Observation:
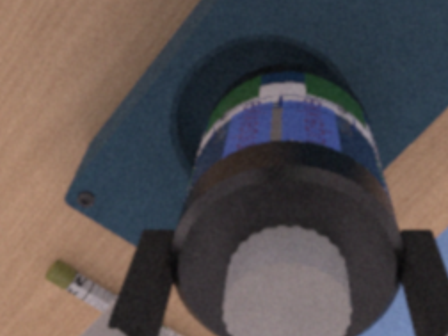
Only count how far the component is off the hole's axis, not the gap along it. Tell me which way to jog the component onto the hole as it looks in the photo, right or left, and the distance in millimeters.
Left, 6.2 millimeters
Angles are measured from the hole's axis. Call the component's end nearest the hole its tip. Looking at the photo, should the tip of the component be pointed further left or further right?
It should be pointed further left.
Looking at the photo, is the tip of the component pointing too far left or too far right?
It's pointing too far right.
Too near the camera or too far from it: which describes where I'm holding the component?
Too far from it.
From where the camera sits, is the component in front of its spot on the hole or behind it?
behind
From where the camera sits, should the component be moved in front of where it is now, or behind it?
in front
